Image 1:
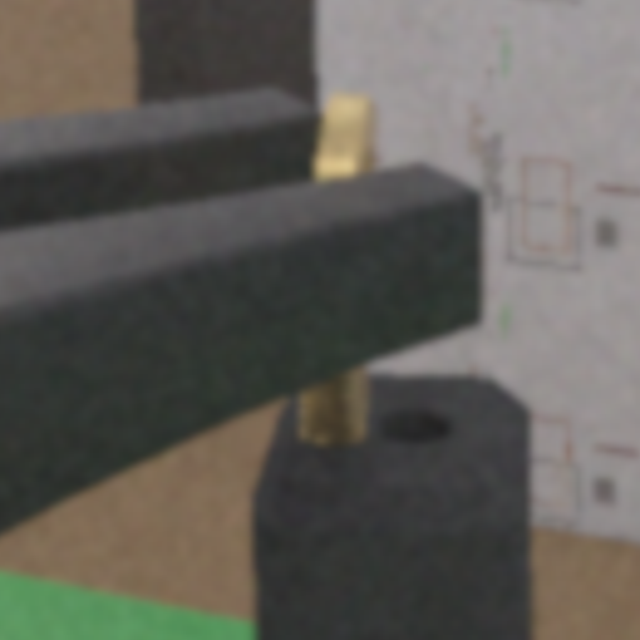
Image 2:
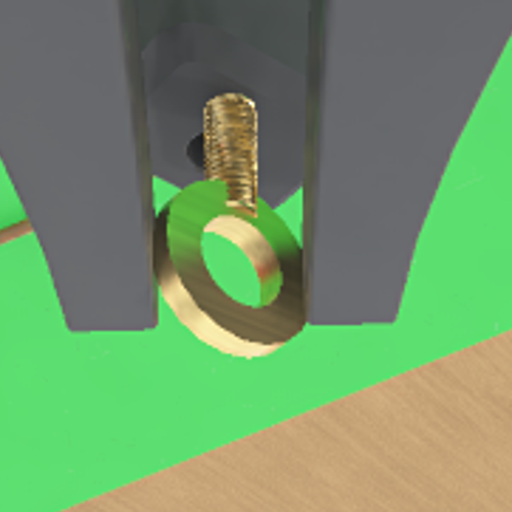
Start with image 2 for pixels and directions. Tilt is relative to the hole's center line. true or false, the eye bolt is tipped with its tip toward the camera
true

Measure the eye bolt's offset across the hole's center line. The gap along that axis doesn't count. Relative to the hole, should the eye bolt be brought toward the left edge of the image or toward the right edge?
It should be brought toward the left edge.

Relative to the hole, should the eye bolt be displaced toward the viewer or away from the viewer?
Away from the viewer
